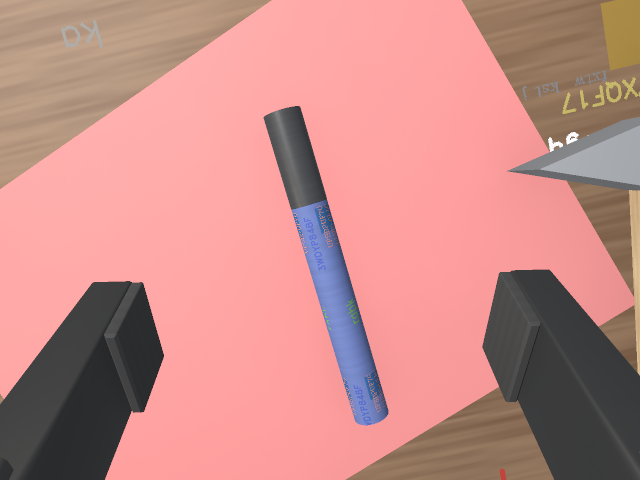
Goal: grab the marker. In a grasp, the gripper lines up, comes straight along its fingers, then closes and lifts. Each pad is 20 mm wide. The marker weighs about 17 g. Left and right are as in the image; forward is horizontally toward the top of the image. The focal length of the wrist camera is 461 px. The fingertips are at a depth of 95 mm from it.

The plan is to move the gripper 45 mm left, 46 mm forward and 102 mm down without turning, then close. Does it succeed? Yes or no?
No
